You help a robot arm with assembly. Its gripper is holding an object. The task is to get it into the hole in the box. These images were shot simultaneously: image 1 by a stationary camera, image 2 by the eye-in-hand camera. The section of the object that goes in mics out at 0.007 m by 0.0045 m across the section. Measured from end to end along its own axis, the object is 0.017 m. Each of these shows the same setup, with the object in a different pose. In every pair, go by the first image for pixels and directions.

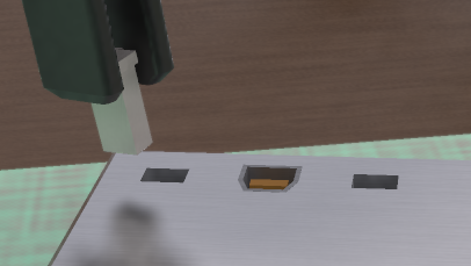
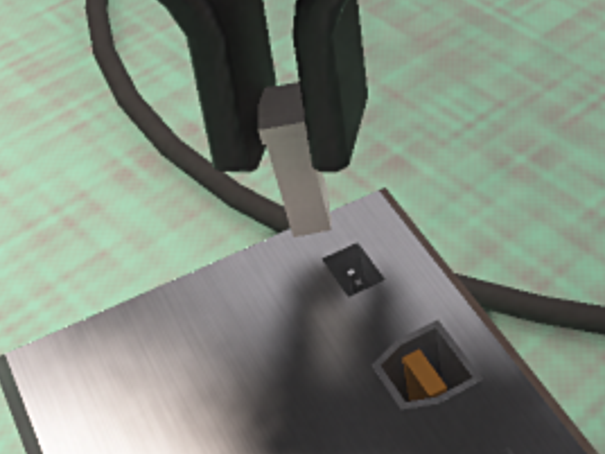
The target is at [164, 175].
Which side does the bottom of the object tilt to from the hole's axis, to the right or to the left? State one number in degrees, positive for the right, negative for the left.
7
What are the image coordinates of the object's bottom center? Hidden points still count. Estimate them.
[128, 148]
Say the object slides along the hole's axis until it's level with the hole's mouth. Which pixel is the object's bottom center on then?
[132, 180]
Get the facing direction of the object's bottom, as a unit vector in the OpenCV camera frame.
[0.16, 0.85, 0.50]

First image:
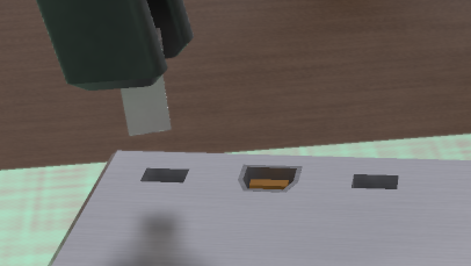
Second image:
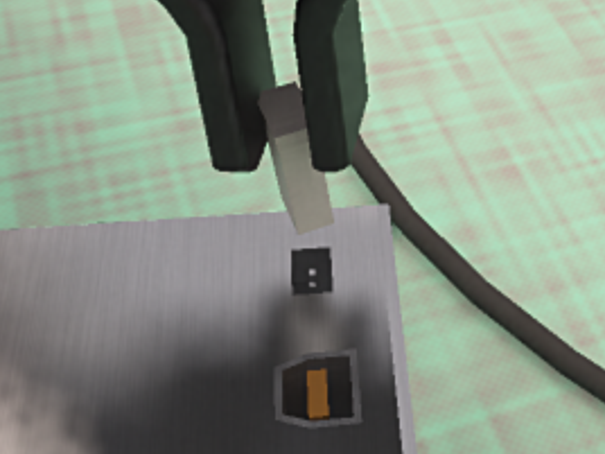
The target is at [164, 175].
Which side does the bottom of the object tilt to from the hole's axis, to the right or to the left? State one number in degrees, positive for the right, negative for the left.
3
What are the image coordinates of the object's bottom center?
[149, 127]
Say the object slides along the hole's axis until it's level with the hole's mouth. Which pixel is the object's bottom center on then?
[154, 174]
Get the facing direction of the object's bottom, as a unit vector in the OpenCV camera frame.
[0.09, 0.80, 0.59]

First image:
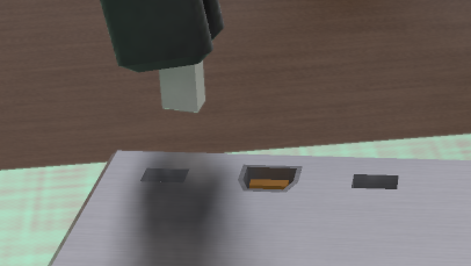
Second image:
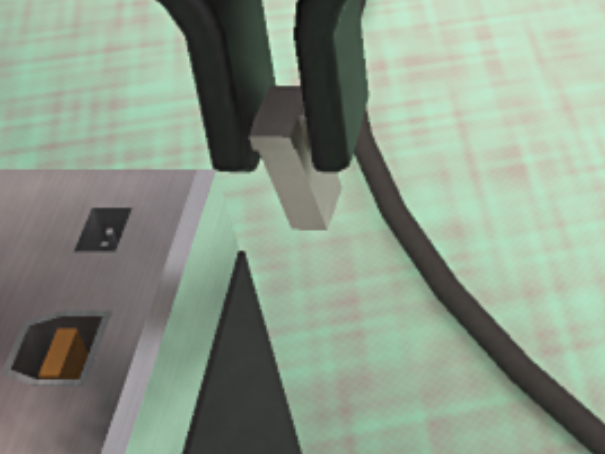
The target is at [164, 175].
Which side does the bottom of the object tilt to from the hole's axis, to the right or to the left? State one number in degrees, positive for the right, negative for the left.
0
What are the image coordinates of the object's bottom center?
[184, 105]
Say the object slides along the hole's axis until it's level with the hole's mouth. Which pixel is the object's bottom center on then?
[184, 112]
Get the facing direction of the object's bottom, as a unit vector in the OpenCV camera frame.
[0.02, 0.79, 0.61]

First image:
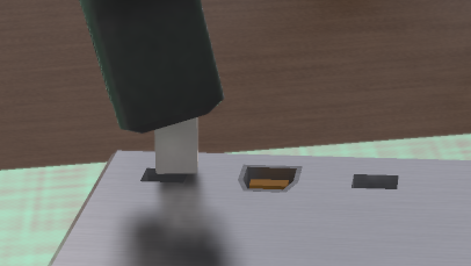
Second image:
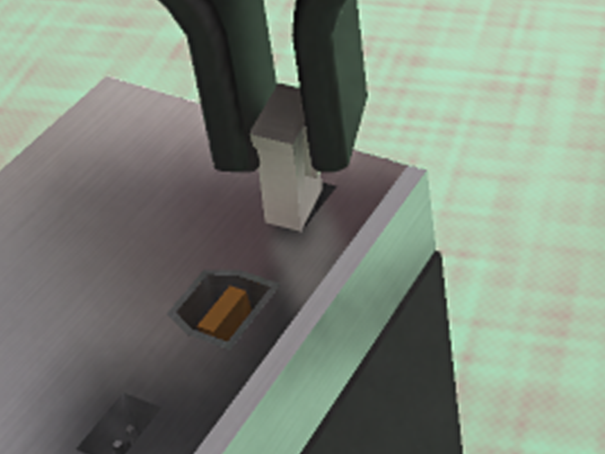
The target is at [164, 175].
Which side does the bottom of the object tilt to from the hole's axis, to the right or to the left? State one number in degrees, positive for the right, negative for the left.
-4
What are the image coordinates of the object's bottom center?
[177, 170]
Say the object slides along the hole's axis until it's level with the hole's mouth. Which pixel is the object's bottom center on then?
[177, 175]
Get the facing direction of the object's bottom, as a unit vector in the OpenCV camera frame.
[-0.01, 0.92, 0.40]

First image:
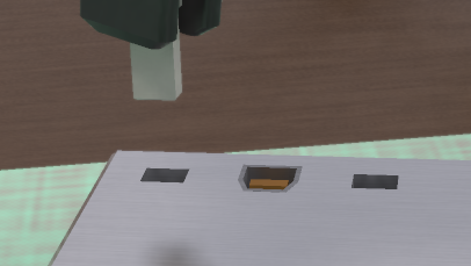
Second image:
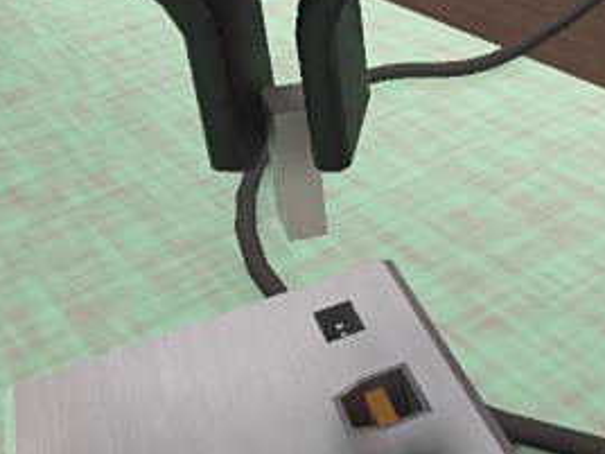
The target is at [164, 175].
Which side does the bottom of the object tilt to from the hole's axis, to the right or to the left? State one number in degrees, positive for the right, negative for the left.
-2
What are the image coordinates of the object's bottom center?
[158, 96]
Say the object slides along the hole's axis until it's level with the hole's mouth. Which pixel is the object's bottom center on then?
[166, 179]
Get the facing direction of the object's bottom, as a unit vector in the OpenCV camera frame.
[0.02, 0.92, 0.39]
